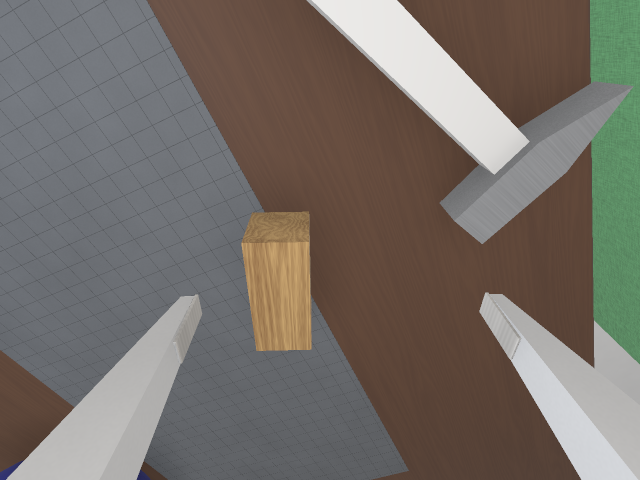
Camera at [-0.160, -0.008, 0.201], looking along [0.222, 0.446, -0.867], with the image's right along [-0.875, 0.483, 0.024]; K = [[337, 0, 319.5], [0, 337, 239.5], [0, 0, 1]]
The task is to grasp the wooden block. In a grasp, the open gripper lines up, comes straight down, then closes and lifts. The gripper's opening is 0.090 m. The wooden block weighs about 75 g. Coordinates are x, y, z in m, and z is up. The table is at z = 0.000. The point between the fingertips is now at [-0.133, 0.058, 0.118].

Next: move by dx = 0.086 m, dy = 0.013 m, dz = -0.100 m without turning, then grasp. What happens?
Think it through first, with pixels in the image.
Open fingertips: [151, 265] and [290, 265]
Their height above the table: 0.018 m
Way in: a finger hits the wooden block at [289, 290].
Answer: A finger hits the wooden block on the way in.
